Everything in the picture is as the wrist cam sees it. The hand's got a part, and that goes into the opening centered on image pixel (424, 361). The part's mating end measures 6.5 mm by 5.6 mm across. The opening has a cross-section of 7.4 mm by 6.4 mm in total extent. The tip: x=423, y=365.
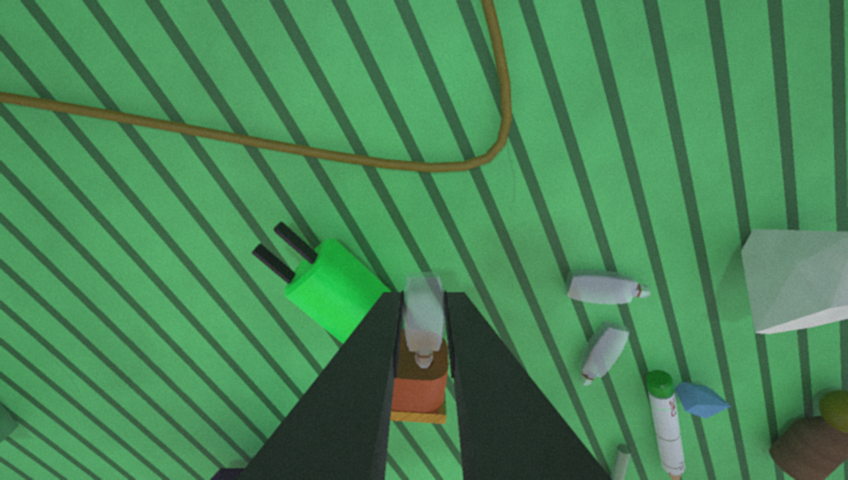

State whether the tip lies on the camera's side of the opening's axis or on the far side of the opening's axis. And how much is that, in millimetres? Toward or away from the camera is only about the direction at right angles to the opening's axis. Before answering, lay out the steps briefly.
Tip at x=423, y=365, opening at x=424, y=361
Gap along the axis ≈ 5.3 mm
Pushed straight in, it lands at x=422, y=376
Its miss has a component of 15.0 px towards the camera
Scale that way ≈ 1.91 px/mm
Offset = 15.0 / 1.91 = 7.9 mm
Answer: 7.9 mm to the camera's side

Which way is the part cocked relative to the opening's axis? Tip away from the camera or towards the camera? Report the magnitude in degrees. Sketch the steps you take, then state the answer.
If it were straight, the part would be seen about 47° from end-on
It's seen about 55° from end-on
Its back end leans 55 - 47 = 8° away from the camera, so its tip points towards the camera
Answer: 8 degrees towards

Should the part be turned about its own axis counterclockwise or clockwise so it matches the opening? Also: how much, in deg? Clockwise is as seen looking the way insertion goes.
2 degrees clockwise

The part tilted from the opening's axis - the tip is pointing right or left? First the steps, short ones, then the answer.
Tip at x=423, y=365
30 mm back along its center line: x=423, y=289
If it were straight, that would be at x=432, y=296
The difference has a component of 9.2 px left
At about 2.98 px/mm, that's 9.2 / 2.98 = 3.1 mm
Its back end leans asin(3.1 / 30) = 6° that way, so its tip points right
Answer: right

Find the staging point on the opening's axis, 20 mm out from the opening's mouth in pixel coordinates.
x=429, y=319

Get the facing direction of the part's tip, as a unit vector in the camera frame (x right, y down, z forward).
[0.00, 0.96, 0.30]

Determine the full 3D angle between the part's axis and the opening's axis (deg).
10
